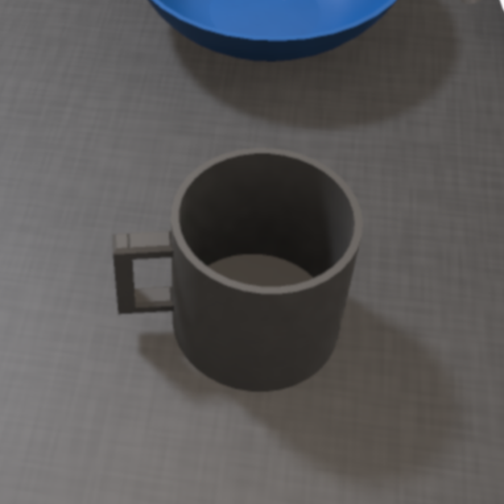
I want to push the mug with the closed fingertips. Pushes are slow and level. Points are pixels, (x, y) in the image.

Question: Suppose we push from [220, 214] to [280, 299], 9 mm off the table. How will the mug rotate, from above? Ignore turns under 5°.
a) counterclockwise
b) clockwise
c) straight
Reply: b

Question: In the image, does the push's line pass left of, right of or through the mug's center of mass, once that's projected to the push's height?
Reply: Right of it

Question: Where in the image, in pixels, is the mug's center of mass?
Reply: [247, 280]

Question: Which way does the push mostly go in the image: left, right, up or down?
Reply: down
